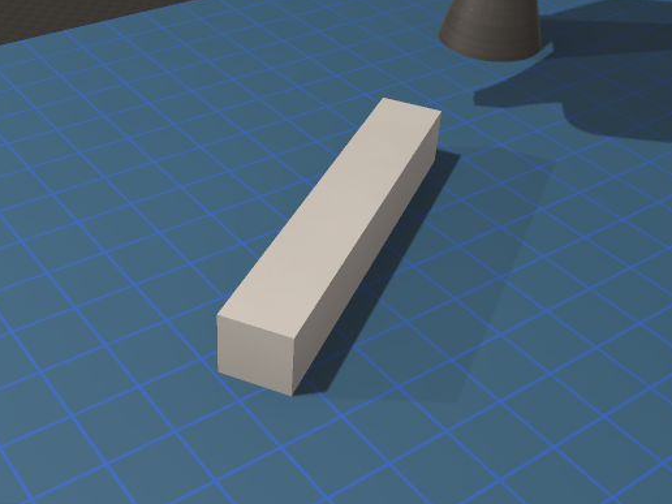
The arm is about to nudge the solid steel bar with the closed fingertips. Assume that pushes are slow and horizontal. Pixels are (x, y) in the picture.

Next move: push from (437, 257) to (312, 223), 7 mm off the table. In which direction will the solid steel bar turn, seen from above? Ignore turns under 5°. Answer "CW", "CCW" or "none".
CCW
